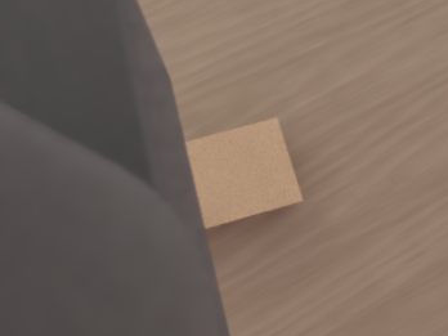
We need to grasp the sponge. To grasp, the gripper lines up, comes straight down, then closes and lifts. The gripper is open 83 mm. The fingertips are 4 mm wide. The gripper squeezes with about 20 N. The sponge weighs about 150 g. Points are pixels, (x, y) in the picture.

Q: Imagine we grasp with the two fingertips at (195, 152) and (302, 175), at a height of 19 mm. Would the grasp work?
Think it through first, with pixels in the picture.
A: Way in: a finger hits the sponge at (194, 151).
Answer: No.
